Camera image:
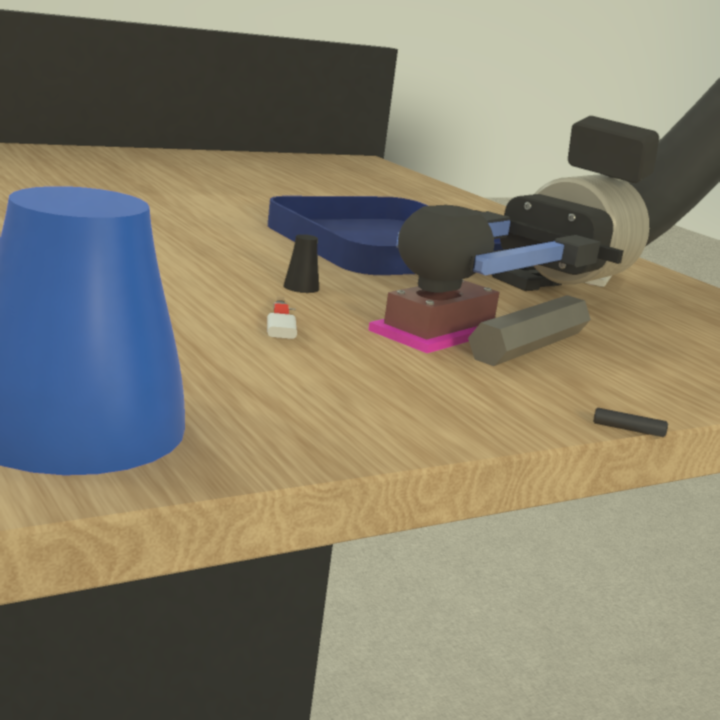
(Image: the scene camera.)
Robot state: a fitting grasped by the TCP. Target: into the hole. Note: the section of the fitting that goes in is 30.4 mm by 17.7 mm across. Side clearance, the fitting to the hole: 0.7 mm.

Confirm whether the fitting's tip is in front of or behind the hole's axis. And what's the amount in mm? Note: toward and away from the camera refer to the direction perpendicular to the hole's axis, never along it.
Unclear from this view: probably between 9.0 mm in front and 1.0 mm behind. I'd look again from closer, or from another side.
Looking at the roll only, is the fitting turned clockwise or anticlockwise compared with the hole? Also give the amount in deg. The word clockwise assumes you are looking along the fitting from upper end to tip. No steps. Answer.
clockwise, 5°
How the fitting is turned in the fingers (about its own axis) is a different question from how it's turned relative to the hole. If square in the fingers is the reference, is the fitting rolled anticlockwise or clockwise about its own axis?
clockwise
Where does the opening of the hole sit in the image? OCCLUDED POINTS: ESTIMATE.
(439, 293)
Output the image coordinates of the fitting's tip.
(439, 287)
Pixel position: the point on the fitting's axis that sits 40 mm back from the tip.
(449, 221)
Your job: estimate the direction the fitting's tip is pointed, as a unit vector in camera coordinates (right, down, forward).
[-0.12, 0.93, 0.34]
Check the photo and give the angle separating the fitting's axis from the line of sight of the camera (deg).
75°
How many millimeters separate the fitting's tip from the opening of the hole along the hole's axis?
4.6 mm
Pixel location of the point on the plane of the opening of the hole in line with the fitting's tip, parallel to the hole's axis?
(438, 294)
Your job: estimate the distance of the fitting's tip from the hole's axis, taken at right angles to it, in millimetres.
3.0 mm
